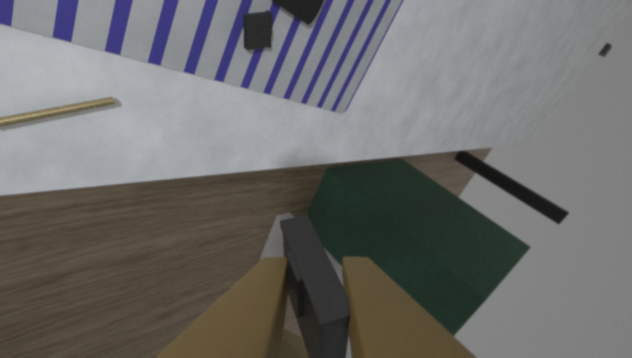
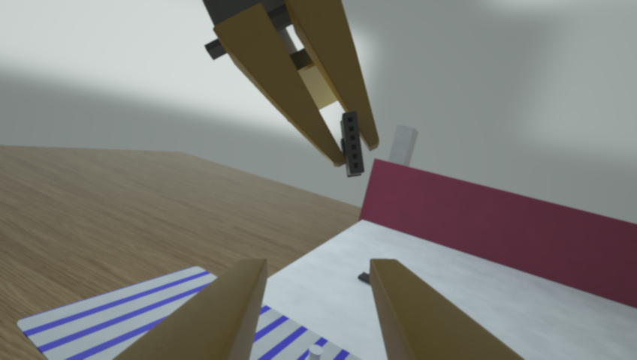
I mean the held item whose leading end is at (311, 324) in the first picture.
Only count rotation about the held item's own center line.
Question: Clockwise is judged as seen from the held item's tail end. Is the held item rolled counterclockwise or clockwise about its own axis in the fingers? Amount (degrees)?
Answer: counterclockwise, 19°

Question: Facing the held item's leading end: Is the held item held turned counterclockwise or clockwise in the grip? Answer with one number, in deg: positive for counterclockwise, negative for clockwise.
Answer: -19

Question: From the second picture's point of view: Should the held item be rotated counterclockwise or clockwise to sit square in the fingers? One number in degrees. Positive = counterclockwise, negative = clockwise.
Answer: +19
